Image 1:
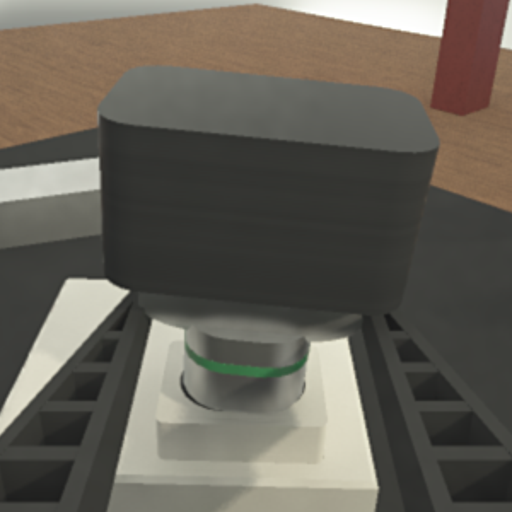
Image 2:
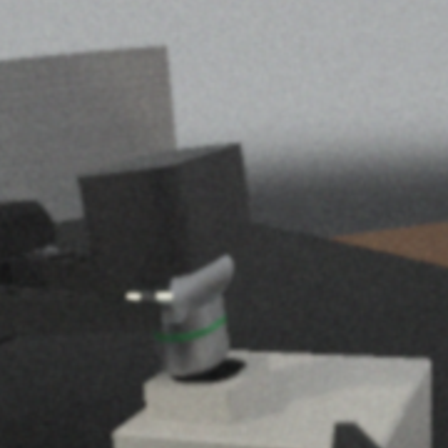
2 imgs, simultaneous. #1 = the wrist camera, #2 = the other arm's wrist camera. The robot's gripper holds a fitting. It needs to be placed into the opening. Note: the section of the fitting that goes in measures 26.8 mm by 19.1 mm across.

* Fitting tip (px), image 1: x=243, y=383
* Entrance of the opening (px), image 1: x=242, y=380
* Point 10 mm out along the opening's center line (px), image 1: x=244, y=344
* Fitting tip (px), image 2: x=195, y=361
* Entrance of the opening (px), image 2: x=209, y=370
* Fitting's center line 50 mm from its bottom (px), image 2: x=170, y=204
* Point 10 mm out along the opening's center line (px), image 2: x=206, y=339
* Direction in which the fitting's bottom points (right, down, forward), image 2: [0.17, 0.94, 0.29]
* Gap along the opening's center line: 2.8 mm
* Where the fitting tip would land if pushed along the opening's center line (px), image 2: x=196, y=369
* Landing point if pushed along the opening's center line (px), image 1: x=242, y=393

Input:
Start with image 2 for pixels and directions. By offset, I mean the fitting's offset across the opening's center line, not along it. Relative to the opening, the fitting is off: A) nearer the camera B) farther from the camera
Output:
B

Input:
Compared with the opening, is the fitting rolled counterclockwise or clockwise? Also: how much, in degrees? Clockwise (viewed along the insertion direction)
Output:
Clockwise, 3 degrees

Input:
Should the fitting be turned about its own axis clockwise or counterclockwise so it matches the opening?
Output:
Counterclockwise

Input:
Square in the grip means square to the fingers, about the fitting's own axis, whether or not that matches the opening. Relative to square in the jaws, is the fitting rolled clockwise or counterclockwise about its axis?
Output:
Clockwise

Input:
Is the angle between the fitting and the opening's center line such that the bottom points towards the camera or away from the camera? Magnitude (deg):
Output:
Away, 1 degree

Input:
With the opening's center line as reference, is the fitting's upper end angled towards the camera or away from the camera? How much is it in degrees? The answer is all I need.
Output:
Towards, 1 degree

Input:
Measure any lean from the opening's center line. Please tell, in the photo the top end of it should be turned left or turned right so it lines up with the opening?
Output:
right

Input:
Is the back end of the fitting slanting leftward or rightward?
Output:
It slants leftward.
